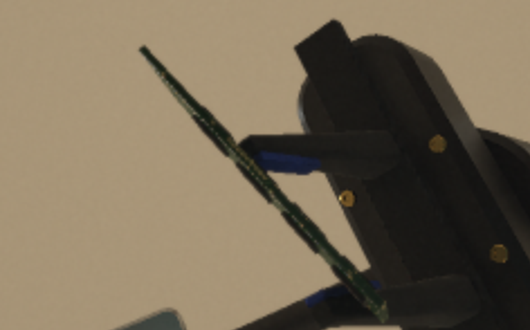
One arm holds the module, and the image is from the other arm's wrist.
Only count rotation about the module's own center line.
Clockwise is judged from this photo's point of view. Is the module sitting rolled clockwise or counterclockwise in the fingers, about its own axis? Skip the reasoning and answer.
Counterclockwise
